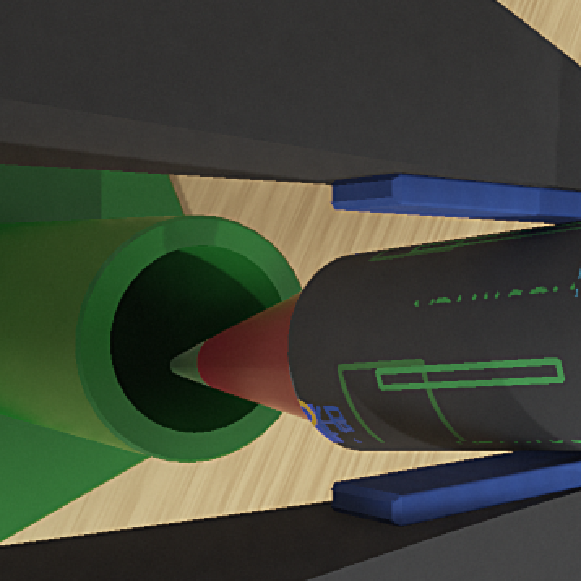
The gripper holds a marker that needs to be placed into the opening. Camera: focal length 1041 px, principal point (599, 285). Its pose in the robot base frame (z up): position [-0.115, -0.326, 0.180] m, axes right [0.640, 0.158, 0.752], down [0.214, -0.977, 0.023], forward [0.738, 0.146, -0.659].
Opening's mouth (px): (204, 338)
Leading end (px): (177, 365)
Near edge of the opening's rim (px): (111, 325)
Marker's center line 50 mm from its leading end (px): (539, 338)
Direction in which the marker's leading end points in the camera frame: [-0.83, 0.09, 0.54]
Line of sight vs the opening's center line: 28 degrees
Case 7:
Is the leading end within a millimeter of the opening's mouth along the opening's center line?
Yes
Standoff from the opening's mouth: 0.3 mm
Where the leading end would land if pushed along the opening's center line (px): (176, 365)
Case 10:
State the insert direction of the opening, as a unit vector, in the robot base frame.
[0.00, 0.00, -1.00]
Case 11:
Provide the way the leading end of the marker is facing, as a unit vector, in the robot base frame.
[-0.11, -0.14, -0.98]
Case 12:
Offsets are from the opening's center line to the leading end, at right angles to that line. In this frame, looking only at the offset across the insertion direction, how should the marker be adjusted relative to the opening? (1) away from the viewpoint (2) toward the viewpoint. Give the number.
1
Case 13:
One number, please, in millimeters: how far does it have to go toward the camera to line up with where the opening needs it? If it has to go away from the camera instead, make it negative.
-2.8 mm
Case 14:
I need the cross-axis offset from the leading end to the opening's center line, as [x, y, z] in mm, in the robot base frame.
[2.6, 3.4, 0.0]
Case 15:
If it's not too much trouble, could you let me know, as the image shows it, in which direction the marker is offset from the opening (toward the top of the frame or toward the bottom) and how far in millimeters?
Toward the bottom of the frame, 3.3 mm
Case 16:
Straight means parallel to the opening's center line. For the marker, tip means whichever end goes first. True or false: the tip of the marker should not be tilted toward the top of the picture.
False
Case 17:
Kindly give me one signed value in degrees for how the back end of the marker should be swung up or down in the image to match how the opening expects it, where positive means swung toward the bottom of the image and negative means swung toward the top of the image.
+8°
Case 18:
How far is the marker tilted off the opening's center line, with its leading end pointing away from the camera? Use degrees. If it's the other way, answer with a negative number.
-7
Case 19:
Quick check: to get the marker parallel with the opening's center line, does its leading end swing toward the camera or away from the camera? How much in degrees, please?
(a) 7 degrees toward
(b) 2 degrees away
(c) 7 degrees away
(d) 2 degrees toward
c
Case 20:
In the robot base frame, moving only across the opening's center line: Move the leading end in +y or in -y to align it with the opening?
+y
